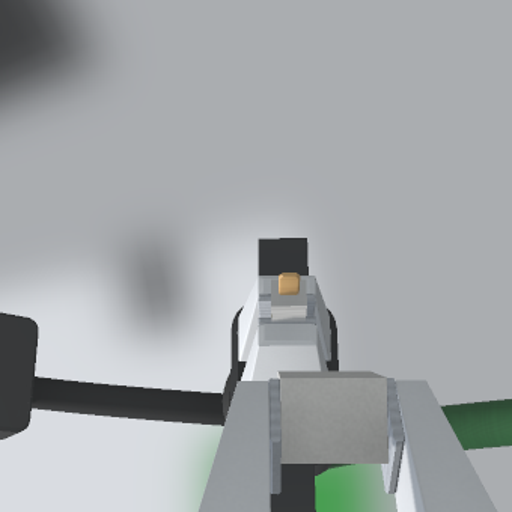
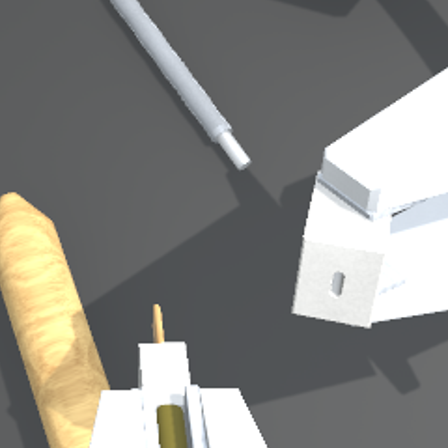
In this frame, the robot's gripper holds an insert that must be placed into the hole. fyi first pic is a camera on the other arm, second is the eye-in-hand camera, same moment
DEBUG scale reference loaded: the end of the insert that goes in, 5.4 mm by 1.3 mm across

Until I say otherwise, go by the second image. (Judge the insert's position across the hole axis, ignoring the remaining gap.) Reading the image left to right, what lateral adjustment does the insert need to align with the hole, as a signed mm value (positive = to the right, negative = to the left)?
+30.7 mm
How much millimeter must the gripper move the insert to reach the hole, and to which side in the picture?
30.7 mm to the right
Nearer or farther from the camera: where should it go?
farther
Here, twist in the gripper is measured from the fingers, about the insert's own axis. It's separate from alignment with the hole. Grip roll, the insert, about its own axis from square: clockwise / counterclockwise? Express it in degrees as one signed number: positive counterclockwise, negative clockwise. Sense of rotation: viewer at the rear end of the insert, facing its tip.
0
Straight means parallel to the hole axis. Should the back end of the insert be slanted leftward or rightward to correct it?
It should be slanted leftward.
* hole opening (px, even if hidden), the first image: (324, 407)
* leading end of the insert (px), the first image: (289, 274)
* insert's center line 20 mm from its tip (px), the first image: (288, 302)
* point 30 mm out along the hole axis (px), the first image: (314, 395)
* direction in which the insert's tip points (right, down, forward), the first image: [-0.03, -0.41, -0.91]
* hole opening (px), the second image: (337, 284)
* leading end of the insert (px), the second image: (155, 311)
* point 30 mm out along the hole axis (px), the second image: (319, 394)
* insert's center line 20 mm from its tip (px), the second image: (164, 395)
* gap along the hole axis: 24.4 mm
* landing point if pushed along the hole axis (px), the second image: (185, 232)
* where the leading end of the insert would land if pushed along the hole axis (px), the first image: (293, 266)
